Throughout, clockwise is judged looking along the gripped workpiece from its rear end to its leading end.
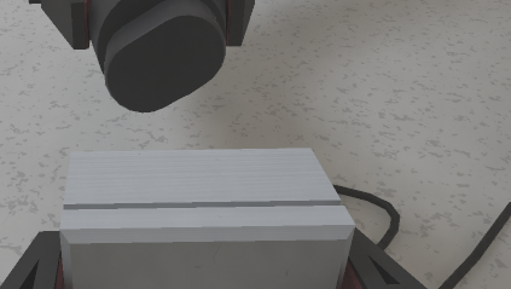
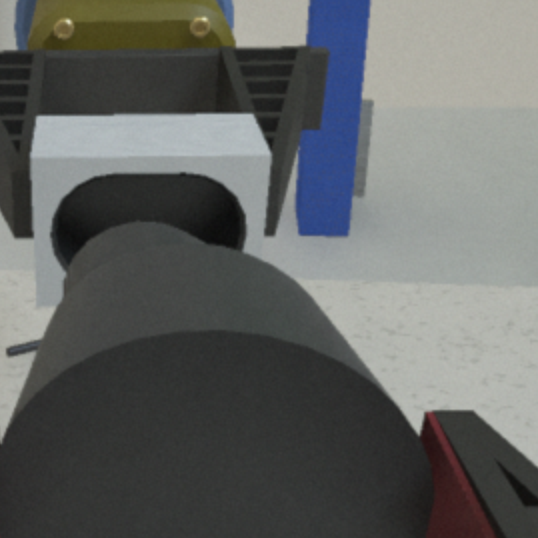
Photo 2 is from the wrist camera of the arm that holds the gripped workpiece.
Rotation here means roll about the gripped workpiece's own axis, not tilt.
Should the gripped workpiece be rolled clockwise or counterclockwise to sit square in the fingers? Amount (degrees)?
counterclockwise, 31°
